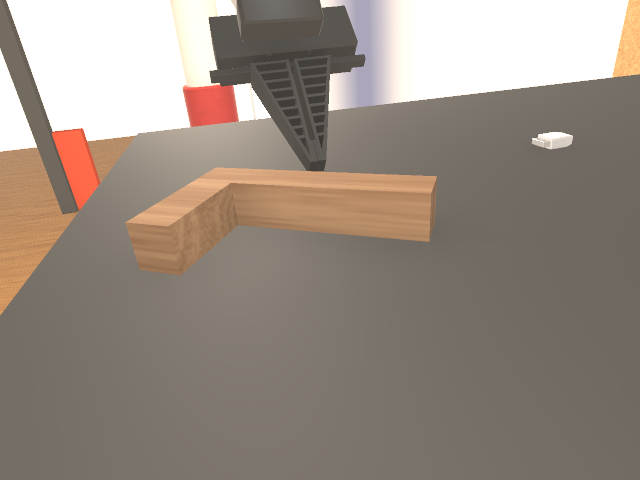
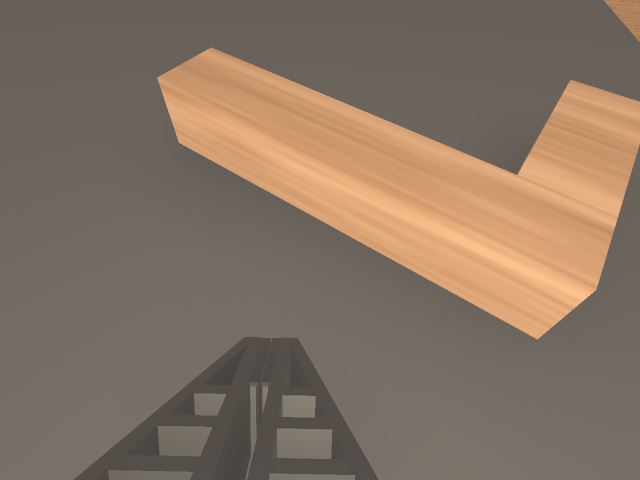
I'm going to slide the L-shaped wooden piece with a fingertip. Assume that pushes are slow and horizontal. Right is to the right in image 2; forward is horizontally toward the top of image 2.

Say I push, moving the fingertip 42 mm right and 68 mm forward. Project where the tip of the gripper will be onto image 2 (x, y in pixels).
[409, 174]

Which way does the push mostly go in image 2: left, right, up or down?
up

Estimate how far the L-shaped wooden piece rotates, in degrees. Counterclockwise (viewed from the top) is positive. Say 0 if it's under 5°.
0
